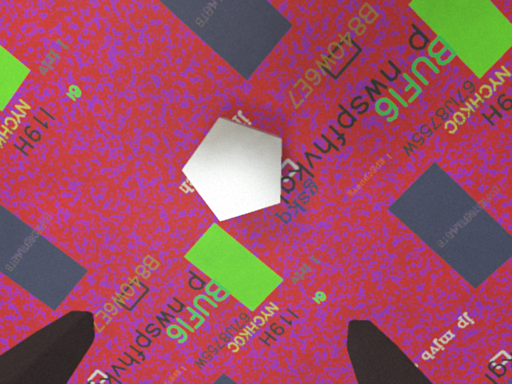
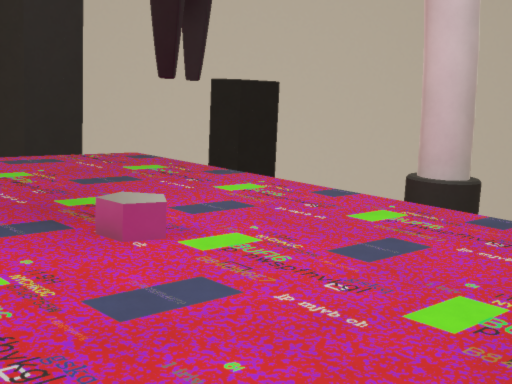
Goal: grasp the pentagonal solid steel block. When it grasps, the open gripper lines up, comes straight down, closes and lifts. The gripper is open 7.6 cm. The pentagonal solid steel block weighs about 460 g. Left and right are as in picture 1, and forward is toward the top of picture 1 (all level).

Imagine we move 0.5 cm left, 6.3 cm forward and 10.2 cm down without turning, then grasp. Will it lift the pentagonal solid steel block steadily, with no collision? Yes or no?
No

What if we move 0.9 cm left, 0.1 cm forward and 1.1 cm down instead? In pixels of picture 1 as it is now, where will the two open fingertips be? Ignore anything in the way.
(81, 303) and (312, 310)
